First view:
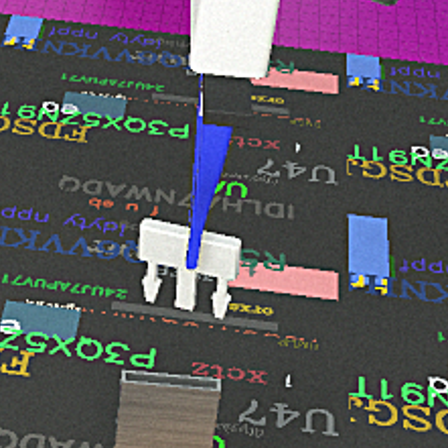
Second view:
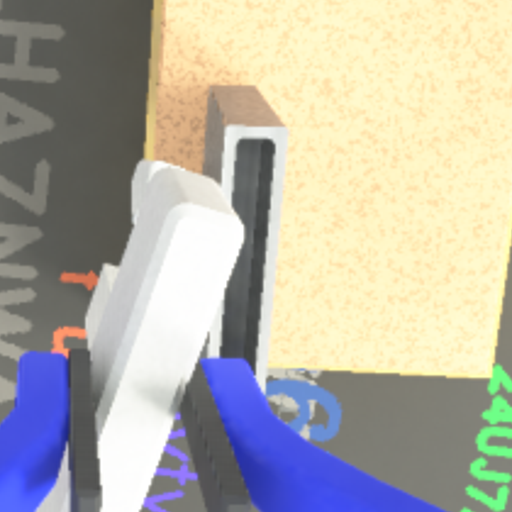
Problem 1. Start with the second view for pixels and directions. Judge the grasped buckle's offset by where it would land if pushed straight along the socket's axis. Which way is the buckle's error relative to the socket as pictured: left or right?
Left

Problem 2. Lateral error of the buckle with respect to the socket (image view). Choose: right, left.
Left

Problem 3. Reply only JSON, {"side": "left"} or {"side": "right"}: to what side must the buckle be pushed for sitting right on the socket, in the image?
{"side": "right"}

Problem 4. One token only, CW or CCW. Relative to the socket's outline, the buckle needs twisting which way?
CCW

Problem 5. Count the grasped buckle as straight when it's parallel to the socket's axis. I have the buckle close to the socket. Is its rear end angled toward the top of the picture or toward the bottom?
Bottom

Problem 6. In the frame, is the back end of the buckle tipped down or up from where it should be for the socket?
down

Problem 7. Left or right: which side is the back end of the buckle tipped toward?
Right

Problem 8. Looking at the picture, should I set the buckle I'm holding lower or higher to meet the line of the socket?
lower

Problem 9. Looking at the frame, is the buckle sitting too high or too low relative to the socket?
Too high

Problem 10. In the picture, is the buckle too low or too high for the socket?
It's too high in the picture.

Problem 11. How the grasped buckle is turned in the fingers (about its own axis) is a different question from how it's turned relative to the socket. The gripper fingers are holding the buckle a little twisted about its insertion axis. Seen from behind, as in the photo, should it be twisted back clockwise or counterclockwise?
Counterclockwise

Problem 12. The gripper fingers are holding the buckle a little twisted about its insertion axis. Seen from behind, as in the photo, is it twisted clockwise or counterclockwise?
Clockwise

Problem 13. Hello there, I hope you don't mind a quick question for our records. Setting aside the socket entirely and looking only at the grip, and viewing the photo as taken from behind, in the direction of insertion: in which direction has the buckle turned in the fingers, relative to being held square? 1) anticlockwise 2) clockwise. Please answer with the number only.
2
